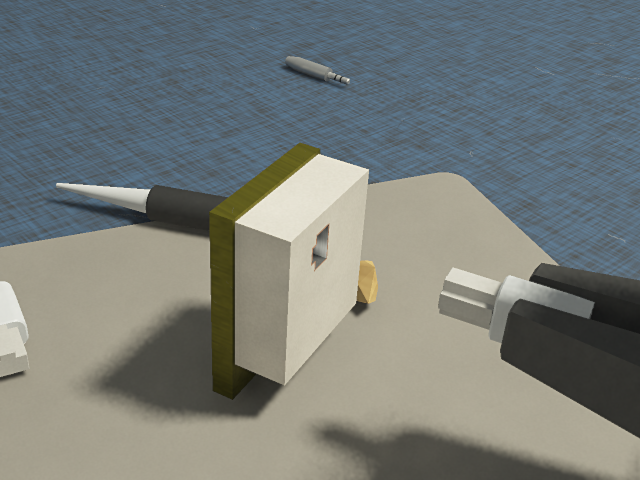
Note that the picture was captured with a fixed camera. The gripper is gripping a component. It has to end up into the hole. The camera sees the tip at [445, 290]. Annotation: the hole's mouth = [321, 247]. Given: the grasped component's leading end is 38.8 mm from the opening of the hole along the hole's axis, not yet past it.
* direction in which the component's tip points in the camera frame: [-0.90, -0.29, 0.33]
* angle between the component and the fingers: 3°
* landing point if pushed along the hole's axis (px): [321, 246]
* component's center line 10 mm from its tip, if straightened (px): [479, 302]

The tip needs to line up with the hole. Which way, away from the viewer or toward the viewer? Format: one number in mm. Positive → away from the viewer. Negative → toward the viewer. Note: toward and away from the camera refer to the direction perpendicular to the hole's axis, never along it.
0

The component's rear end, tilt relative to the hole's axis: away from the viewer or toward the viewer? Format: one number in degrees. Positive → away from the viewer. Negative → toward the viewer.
3

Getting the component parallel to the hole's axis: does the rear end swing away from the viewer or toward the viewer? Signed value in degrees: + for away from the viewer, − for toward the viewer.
-3

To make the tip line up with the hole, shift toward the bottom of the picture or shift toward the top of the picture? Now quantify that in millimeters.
0 mm

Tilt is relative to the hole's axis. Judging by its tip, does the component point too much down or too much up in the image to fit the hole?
down

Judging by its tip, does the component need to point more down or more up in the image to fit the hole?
up

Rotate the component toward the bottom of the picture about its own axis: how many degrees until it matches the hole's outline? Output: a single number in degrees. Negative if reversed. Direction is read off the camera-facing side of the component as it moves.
0
